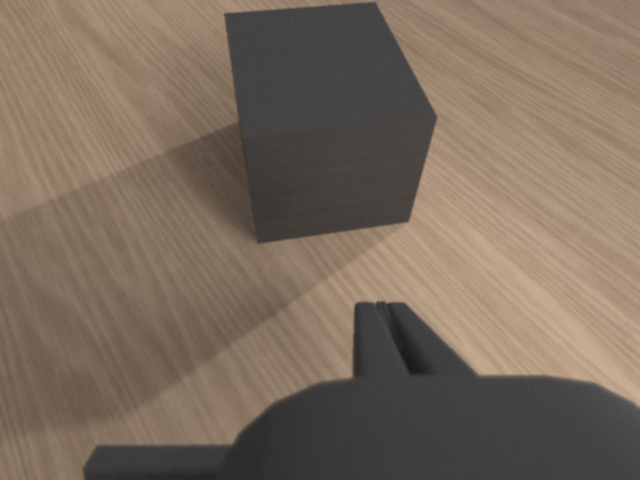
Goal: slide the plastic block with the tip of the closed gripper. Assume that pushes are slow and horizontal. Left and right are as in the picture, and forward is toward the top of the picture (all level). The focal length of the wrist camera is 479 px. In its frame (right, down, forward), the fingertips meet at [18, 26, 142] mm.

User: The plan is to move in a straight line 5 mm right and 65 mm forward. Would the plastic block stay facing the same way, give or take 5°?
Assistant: No.
